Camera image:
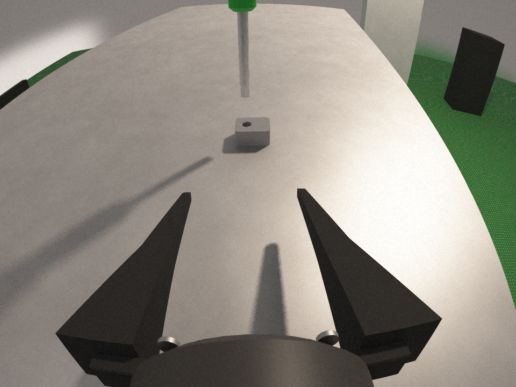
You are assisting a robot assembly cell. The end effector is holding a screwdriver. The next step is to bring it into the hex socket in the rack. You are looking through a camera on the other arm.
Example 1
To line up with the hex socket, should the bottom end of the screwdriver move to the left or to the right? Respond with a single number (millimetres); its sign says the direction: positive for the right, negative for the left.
0
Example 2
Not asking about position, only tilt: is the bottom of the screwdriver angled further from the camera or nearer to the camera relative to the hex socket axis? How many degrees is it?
0°
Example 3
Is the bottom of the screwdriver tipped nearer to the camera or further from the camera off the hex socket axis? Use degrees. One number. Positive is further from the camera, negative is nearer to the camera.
0
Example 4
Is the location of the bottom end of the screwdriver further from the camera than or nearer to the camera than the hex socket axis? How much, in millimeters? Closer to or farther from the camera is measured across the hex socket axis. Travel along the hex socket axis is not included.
0 mm
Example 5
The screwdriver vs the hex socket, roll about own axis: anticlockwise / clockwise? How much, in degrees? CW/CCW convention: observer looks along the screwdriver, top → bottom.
Hard to tell from this view: probably between 19° clockwise and 29° anticlockwise. A closer look or another angle would help.
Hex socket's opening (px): [246, 124]
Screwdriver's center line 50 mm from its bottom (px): [243, 34]
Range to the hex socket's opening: 24.6 cm
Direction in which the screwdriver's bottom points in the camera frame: [0.01, 0.73, 0.69]
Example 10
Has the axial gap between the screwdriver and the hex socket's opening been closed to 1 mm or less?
No
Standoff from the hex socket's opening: 26 mm
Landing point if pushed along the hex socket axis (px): [246, 124]
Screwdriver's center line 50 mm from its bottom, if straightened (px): [243, 34]
